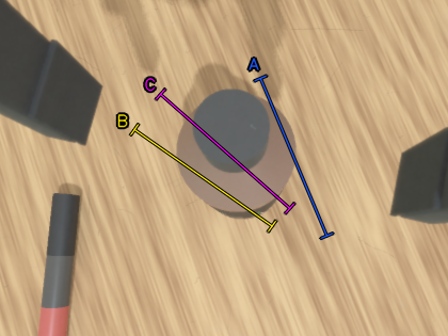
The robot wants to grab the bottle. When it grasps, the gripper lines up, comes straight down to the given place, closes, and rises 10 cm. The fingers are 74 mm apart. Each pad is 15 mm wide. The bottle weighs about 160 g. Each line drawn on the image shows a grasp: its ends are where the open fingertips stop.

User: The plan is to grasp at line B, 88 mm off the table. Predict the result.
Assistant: It slips out of the fingers as they lift.
